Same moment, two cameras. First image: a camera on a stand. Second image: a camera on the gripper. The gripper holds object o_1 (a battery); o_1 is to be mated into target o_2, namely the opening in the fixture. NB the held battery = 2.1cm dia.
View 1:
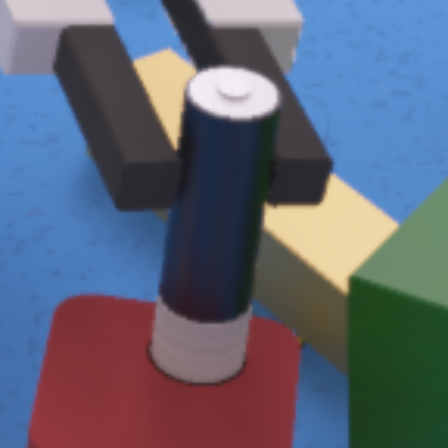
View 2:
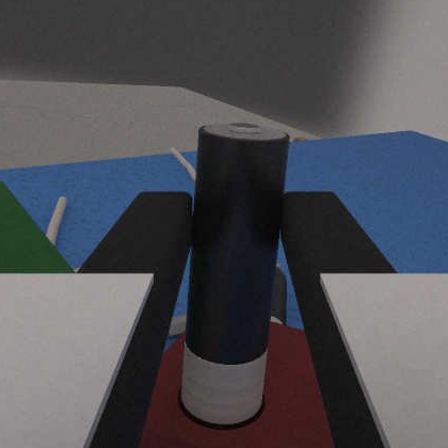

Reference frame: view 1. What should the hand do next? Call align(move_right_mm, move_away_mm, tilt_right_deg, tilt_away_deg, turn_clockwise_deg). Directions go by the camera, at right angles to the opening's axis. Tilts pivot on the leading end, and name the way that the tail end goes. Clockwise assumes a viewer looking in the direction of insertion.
align(-0.1, 0.3, 0, 0, 0)
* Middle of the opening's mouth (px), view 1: [196, 354]
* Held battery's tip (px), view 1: [197, 354]
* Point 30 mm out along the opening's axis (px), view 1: [212, 245]
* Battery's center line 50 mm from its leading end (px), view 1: [222, 170]
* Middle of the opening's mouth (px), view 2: [221, 398]
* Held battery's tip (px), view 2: [221, 396]
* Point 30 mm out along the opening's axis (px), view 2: [229, 292]
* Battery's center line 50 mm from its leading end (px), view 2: [237, 213]
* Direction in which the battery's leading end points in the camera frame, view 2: [-0.08, 0.97, 0.23]
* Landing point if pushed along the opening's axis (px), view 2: [221, 397]
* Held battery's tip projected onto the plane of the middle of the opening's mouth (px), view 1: [197, 355]
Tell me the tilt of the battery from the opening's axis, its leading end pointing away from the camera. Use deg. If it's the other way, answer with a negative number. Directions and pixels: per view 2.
0
